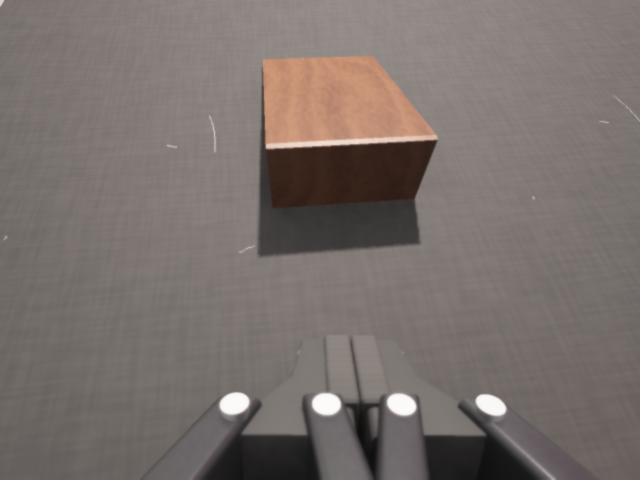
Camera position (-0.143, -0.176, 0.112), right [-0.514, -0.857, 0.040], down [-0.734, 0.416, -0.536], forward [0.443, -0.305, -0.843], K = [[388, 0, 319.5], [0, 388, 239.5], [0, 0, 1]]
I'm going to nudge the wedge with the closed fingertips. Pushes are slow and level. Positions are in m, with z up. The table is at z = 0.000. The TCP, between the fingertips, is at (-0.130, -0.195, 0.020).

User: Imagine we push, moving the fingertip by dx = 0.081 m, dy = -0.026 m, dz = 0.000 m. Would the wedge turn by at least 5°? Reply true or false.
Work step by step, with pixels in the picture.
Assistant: The push goes from (347, 377) to (282, 128).
In the picture, it goes mostly up.
The center of mass is at (335, 123). Projected to the push's height, it's at (337, 103).
The push's line passes left of the center of mass.
Pushing up, left of the center of mass, turns it clockwise.
Answer: true
